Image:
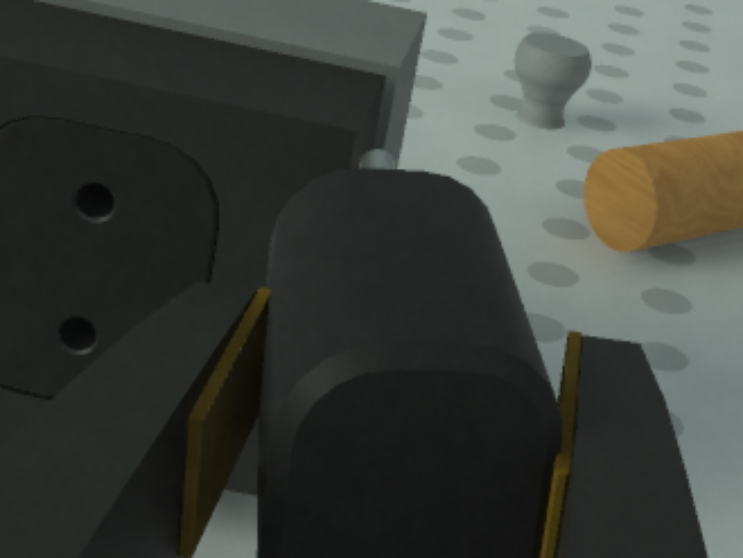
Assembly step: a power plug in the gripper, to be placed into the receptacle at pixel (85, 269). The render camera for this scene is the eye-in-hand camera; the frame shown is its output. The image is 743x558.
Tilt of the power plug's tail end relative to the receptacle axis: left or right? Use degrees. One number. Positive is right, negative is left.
13

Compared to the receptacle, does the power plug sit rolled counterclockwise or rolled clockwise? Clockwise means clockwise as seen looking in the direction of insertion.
Counterclockwise

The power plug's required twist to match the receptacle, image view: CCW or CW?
CW

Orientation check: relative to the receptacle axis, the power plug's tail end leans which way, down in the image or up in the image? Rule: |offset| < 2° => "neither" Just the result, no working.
neither

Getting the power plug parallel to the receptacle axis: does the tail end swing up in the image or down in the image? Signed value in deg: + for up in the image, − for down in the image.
0

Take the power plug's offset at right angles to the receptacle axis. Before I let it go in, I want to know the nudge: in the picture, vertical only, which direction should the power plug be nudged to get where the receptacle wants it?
Down

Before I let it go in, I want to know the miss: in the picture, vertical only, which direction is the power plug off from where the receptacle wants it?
Up
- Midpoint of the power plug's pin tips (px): x=368, y=235
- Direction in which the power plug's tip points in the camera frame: [-0.23, -0.28, 0.93]
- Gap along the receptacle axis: 0.002 m
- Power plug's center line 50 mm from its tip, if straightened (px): x=274, y=457
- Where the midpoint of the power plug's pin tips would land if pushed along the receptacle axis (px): x=372, y=227
